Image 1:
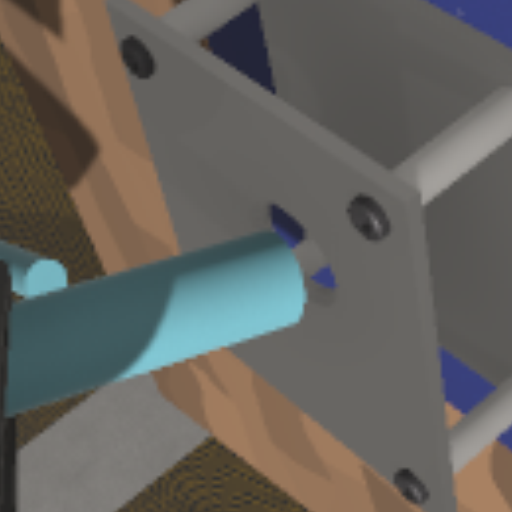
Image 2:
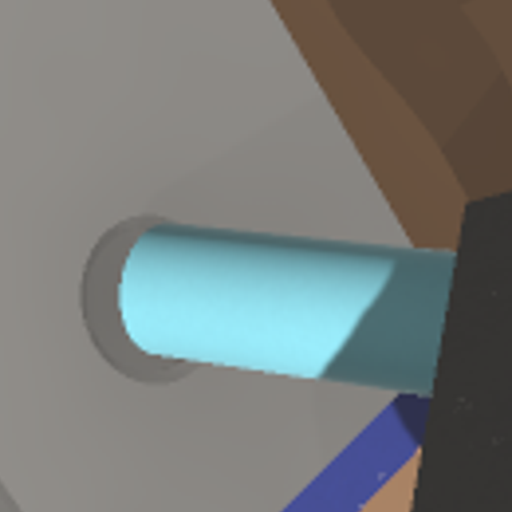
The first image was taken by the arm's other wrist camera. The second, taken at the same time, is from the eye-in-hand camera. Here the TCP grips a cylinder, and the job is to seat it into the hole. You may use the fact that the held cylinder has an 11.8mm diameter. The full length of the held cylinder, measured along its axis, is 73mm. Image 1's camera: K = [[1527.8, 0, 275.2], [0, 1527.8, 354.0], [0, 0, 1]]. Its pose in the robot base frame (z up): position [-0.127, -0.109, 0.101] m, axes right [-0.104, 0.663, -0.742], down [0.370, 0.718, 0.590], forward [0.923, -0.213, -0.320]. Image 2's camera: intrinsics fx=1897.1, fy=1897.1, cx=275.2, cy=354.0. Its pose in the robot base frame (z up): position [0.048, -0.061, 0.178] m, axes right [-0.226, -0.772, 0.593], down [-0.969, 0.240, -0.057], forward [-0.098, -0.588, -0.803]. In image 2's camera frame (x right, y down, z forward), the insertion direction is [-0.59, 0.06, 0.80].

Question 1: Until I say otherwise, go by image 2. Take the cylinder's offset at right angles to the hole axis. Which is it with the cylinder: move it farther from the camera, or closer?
Move it farther from the camera, 1 mm.
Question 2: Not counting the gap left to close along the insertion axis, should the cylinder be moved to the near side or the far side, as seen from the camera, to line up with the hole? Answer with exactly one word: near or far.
far
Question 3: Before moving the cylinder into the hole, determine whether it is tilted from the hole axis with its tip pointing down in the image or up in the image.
Up
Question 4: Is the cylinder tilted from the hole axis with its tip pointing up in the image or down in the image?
Up
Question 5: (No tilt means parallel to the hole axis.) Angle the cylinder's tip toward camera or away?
away
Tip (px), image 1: [277, 277]
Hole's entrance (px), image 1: [293, 253]
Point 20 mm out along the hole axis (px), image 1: [165, 352]
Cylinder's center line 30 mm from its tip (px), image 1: [50, 347]
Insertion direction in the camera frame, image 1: [0.74, -0.59, 0.32]
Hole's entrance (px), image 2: [154, 299]
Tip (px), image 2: [163, 288]
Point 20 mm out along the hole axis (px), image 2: [285, 280]
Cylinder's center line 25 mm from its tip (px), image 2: [400, 319]
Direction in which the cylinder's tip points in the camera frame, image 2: [-0.81, -0.12, 0.58]
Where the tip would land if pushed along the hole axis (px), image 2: [144, 291]
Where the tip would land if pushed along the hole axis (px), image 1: [296, 262]
